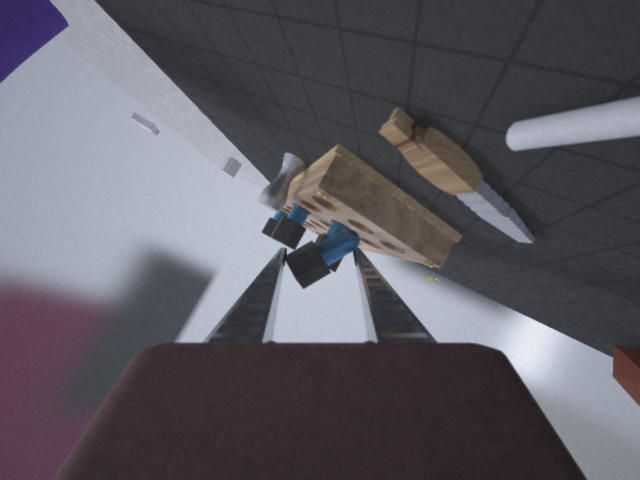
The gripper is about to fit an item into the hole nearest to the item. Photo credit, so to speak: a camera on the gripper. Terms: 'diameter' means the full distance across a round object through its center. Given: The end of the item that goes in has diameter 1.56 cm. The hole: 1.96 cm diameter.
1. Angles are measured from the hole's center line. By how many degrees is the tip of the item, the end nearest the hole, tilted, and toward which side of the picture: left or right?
31° to the right

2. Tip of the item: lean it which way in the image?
Left

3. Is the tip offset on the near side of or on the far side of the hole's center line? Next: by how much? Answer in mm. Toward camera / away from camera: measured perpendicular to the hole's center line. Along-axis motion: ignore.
Unclear from this view: somewhere between 8.0 mm to the near side and 6.0 mm to the far side. A closer look or another angle would help.

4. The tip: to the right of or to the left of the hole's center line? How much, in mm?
Right, 1.2 mm
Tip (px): (358,234)
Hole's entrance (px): (360,226)
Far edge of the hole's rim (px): (359,229)
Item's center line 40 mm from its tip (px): (306,265)
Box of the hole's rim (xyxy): [347, 219, 373, 233]
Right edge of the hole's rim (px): (373,233)
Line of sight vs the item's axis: 80 degrees
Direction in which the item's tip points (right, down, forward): [0.86, -0.50, 0.03]
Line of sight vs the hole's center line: 78 degrees
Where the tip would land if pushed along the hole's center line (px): (361,227)
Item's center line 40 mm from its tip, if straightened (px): (329,287)
